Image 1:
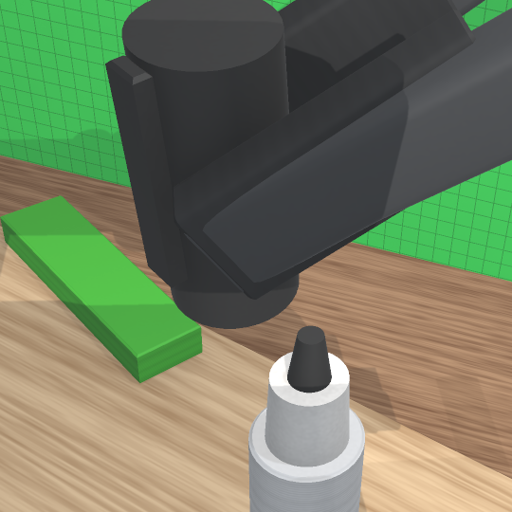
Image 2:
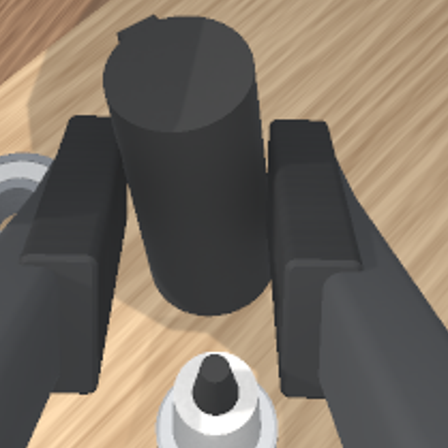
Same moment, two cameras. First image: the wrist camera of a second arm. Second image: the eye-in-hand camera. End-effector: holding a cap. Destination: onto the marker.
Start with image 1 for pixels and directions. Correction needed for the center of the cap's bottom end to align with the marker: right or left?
Right
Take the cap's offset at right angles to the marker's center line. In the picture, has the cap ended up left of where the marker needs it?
Yes
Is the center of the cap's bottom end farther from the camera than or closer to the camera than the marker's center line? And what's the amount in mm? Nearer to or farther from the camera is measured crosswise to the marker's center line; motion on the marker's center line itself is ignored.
1.4 mm closer
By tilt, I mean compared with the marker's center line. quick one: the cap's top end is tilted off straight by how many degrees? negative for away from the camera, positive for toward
+5°
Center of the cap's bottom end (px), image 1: (236, 283)
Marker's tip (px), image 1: (310, 335)
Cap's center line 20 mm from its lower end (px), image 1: (222, 175)
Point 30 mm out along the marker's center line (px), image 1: (316, 172)
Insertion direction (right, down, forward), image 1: [-0.12, 0.78, 0.61]
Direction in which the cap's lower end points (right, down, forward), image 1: [-0.07, 0.72, 0.69]
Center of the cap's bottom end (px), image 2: (213, 260)
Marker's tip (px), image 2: (215, 368)
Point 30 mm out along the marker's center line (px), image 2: (212, 271)
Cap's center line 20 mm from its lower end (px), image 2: (198, 178)
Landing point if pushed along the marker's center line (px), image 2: (214, 296)
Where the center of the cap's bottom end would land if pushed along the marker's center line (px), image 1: (237, 342)
